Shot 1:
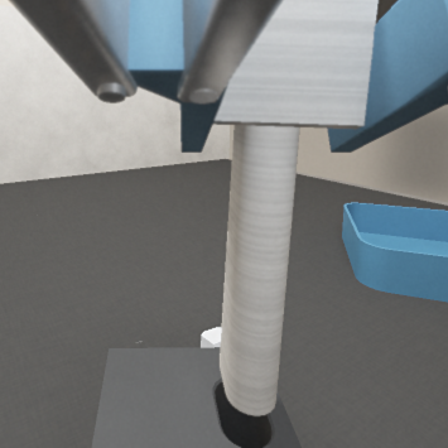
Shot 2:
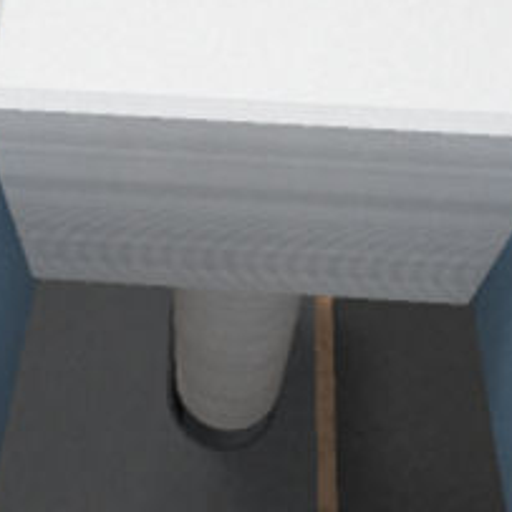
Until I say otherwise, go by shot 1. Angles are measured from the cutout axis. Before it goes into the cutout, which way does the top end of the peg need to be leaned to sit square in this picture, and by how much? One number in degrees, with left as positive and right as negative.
2°
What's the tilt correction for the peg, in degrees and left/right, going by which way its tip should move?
2° right
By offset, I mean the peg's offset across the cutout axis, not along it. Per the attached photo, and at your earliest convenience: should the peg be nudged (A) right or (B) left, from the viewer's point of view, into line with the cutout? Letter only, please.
B
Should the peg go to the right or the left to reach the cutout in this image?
The left
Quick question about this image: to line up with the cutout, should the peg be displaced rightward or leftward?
It should be displaced leftward.
